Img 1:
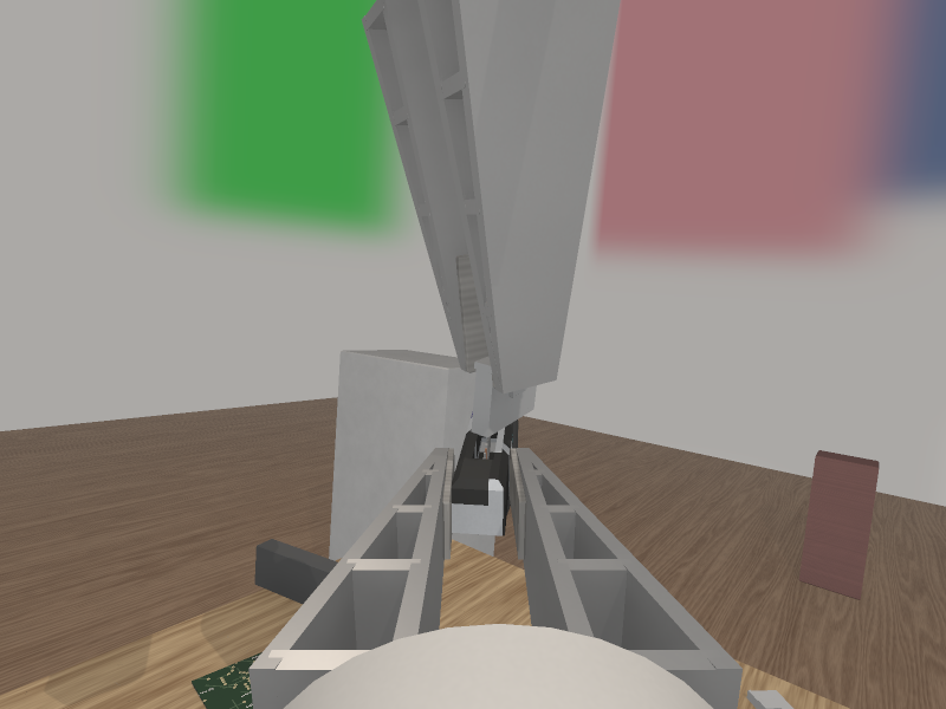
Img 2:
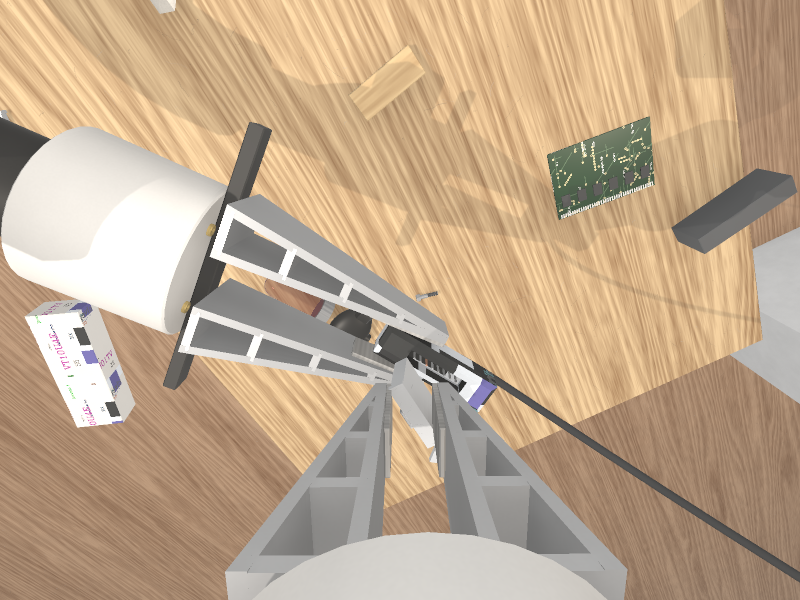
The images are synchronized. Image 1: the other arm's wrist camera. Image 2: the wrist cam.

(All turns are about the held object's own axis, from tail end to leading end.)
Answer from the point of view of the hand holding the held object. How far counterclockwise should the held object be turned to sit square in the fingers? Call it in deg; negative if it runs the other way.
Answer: -30

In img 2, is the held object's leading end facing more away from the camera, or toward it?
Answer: away

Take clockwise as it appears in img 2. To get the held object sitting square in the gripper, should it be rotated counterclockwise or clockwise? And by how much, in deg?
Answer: 30 degrees clockwise

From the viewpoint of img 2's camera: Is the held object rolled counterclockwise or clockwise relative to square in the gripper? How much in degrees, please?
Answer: 30 degrees counterclockwise
